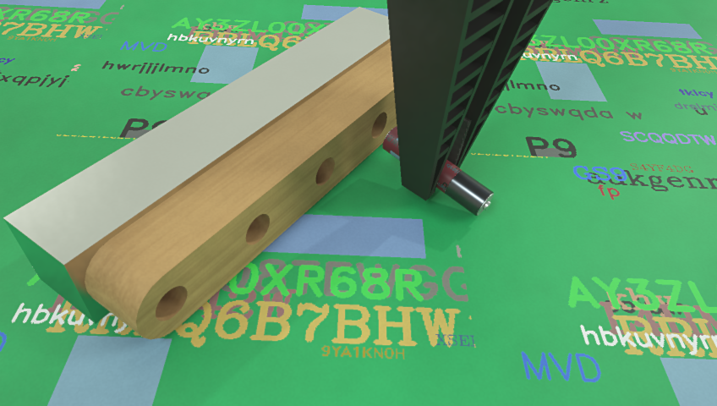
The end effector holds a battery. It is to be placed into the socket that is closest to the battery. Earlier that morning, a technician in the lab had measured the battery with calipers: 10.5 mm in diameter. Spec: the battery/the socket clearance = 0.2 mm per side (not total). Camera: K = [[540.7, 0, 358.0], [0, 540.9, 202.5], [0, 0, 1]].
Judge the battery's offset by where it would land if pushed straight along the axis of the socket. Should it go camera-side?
No.
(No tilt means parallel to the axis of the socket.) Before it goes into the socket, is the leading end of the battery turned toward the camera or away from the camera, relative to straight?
toward
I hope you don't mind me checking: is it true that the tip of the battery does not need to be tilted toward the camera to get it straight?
Yes
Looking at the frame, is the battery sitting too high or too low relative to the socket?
Too low
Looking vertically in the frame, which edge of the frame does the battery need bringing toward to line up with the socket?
The top edge
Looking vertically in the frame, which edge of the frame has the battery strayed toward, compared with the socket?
The bottom edge
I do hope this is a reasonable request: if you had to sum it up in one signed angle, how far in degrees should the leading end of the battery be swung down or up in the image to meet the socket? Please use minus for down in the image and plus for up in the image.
-10.3°
